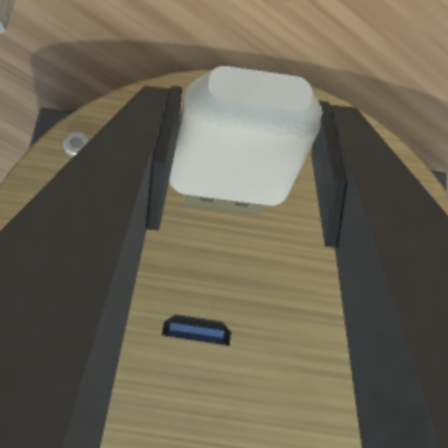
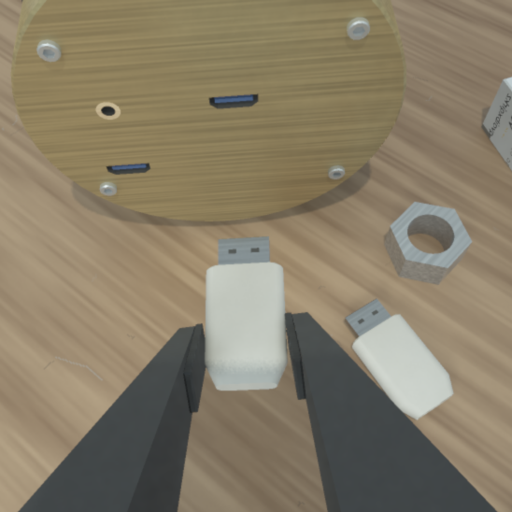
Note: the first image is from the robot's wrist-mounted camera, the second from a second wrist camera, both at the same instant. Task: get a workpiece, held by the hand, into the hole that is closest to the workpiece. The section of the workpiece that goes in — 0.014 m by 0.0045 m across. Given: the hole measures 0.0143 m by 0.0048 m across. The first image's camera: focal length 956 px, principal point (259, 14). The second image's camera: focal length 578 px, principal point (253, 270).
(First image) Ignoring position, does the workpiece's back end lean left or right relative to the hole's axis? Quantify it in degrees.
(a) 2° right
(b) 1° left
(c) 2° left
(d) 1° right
a
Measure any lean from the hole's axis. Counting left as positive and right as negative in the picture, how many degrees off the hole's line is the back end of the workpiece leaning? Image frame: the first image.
-2°
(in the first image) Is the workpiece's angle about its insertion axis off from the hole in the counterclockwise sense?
Yes.
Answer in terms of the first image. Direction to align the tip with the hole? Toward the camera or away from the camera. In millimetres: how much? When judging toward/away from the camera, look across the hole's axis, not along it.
Toward, 13 mm
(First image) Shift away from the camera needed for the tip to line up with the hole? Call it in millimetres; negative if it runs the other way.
-13
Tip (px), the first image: (222, 199)
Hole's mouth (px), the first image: (197, 329)
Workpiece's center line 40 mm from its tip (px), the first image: (258, 93)
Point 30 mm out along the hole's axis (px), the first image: (208, 285)
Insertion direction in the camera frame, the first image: [-0.12, 0.54, 0.83]
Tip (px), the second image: (244, 241)
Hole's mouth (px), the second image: (234, 101)
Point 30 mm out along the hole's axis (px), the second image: (239, 185)
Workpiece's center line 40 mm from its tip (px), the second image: (246, 381)
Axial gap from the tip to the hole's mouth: 40 mm
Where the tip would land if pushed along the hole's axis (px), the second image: (236, 131)
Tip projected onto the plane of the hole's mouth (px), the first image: (205, 270)
